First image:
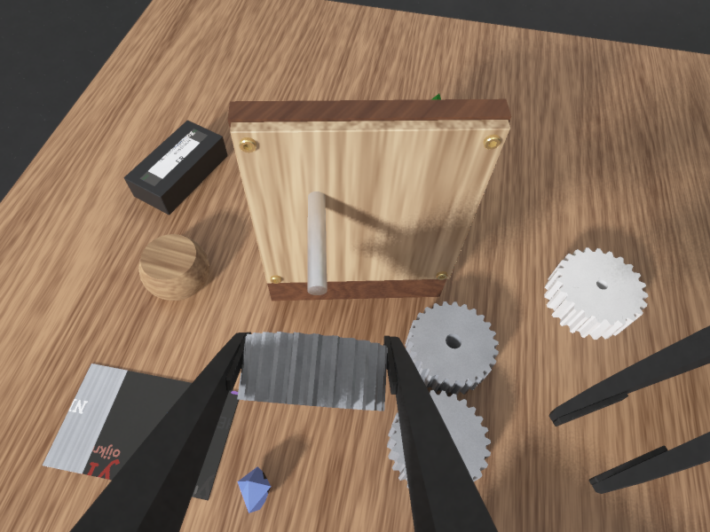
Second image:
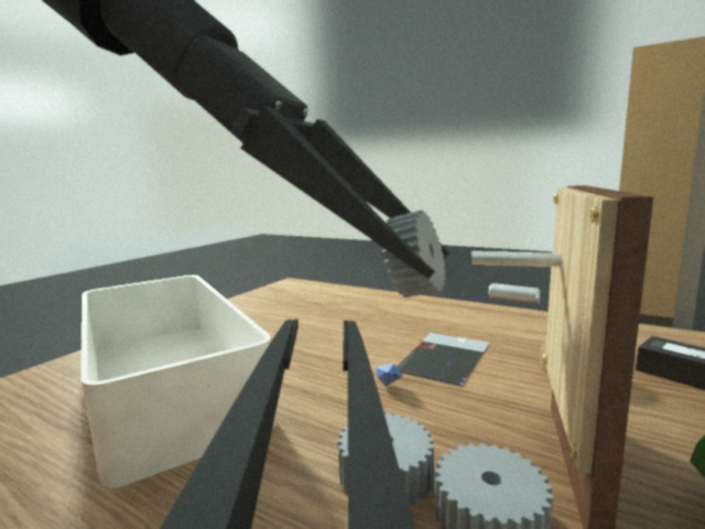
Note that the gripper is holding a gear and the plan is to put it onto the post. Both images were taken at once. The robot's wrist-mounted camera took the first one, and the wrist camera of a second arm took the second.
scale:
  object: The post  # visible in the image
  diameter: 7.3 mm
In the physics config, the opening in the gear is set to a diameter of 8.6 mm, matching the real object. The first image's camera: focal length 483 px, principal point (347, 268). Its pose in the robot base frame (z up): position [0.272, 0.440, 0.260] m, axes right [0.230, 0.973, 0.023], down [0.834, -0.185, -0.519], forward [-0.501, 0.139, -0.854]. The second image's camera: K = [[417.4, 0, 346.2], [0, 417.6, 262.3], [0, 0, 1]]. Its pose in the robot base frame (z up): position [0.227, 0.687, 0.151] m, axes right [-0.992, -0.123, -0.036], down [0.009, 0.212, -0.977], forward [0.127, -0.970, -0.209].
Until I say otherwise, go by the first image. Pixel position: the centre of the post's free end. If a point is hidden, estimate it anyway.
(317, 290)
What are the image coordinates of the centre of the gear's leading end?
(317, 343)
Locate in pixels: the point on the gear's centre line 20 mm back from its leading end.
(311, 403)
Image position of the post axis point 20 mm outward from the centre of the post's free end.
(317, 341)
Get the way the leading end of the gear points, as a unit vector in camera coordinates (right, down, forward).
[0.08, -0.96, 0.27]
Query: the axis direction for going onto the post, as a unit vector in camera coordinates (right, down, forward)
[-0.04, -0.85, 0.52]
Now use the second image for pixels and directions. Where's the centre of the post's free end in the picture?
(472, 257)
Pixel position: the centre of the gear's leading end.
(431, 250)
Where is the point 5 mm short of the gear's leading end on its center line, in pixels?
(423, 252)
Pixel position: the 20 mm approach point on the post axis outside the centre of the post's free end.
(435, 256)
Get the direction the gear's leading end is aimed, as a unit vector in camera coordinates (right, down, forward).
[0.86, -0.21, -0.46]
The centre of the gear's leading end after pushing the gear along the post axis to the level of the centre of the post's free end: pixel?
(472, 251)
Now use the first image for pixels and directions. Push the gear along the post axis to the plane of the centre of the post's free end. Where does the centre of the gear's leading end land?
(316, 285)
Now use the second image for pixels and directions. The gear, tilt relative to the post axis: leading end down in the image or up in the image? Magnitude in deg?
up, 14°
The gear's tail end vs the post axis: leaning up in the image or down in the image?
down
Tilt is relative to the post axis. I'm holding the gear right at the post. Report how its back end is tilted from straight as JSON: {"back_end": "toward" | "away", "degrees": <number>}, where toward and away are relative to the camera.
{"back_end": "away", "degrees": 9}
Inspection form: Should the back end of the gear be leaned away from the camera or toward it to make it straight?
The back end should be leaned 9° toward the camera.
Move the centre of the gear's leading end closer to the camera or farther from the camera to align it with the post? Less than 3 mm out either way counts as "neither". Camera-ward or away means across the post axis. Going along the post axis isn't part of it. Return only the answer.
neither
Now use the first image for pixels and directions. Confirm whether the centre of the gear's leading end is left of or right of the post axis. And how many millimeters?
0 mm
